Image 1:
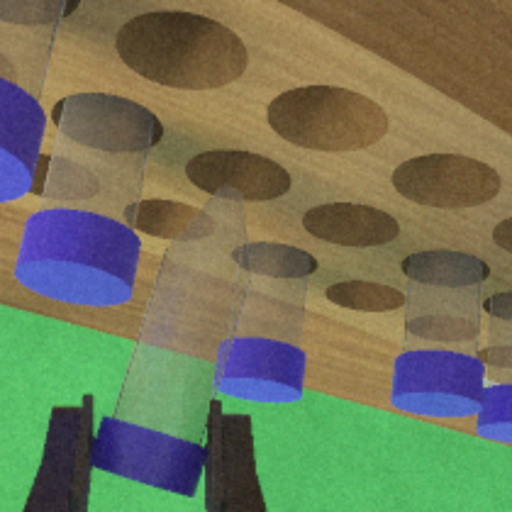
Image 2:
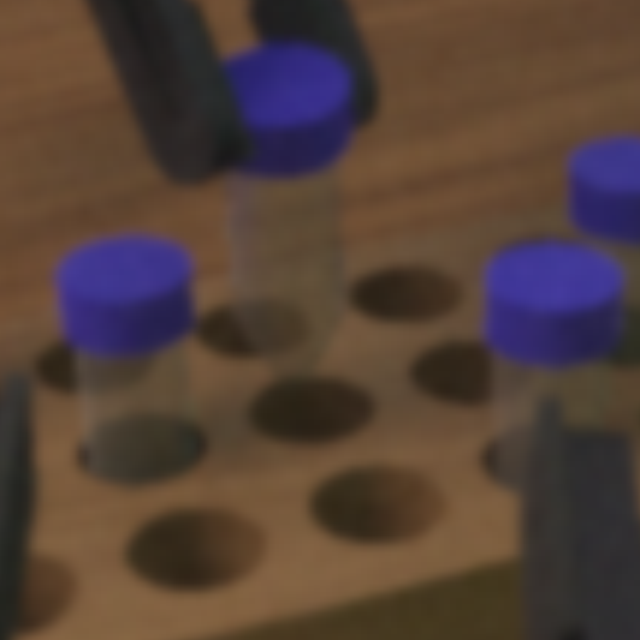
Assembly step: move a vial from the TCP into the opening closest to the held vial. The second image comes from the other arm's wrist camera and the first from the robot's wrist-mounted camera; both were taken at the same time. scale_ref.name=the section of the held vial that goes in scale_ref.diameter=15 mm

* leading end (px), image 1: (231, 190)
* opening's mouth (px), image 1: (238, 176)
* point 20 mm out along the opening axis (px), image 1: (223, 282)
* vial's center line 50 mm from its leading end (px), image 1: (142, 476)
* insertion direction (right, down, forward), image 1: [0.17, -0.96, 0.24]
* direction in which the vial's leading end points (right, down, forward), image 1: [0.30, -0.95, 0.09]
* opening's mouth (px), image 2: (310, 409)
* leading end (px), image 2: (291, 380)
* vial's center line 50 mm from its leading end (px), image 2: (279, 89)
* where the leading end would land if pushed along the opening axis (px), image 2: (293, 405)
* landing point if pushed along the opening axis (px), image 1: (234, 168)

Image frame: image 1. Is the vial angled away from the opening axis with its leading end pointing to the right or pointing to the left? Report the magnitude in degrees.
right, 8 degrees

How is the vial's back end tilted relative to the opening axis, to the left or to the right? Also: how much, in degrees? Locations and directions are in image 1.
left, 8 degrees

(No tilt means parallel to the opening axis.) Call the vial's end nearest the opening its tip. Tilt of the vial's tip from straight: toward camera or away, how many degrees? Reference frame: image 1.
Toward, 8°

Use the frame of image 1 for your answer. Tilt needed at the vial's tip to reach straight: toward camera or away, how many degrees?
Away, 8°

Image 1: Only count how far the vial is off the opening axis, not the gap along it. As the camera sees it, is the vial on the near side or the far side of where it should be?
the near side
